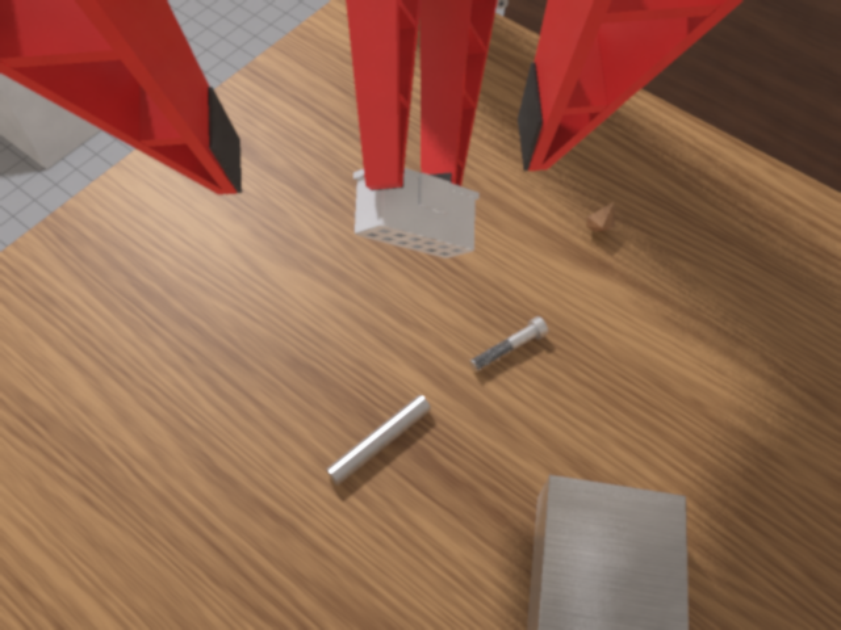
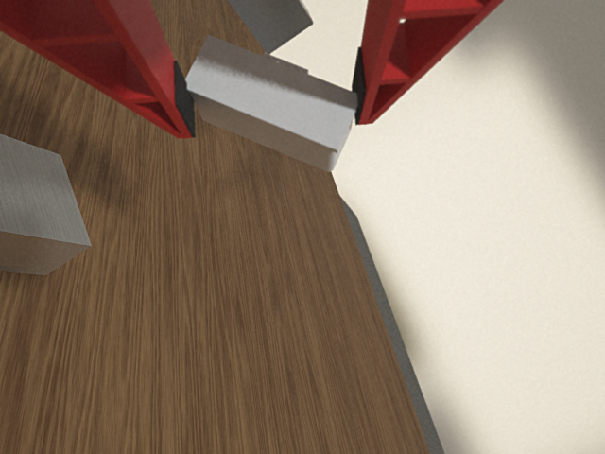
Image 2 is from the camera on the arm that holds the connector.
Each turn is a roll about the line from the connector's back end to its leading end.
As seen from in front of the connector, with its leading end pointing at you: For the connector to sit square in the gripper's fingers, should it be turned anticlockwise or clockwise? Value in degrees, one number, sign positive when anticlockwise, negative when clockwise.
-28
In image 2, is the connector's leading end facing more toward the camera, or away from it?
away
